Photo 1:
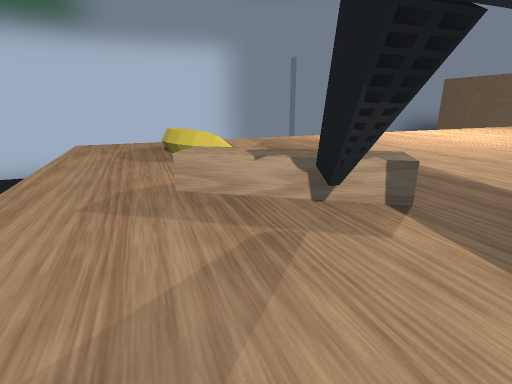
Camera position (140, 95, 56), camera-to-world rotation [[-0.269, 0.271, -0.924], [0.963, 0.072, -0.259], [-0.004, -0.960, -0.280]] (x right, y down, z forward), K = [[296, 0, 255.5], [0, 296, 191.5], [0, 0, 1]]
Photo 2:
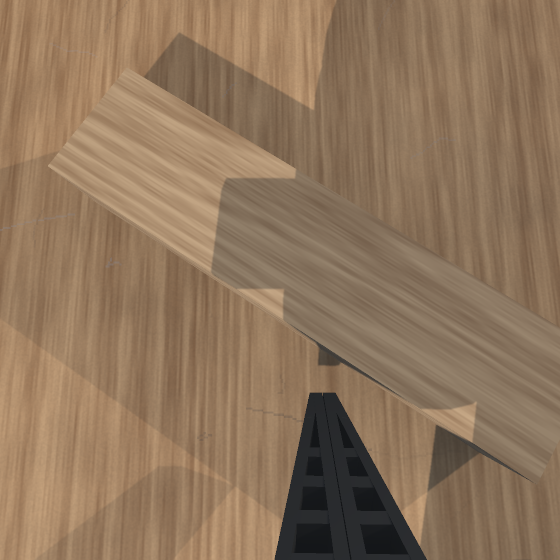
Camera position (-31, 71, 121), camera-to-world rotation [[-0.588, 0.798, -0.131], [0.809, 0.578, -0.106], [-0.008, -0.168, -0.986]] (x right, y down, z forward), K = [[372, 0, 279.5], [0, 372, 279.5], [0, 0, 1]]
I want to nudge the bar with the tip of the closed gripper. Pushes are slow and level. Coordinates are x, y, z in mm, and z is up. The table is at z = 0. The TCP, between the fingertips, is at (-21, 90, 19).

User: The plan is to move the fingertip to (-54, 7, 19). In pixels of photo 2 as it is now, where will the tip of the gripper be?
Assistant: (155, 151)

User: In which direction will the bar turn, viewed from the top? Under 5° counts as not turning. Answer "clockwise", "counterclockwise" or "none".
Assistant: clockwise

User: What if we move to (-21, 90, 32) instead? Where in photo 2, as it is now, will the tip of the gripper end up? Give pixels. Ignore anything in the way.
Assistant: (326, 429)

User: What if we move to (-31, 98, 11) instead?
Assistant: (362, 402)

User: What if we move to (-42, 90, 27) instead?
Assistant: (373, 351)

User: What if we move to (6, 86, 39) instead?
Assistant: (236, 540)
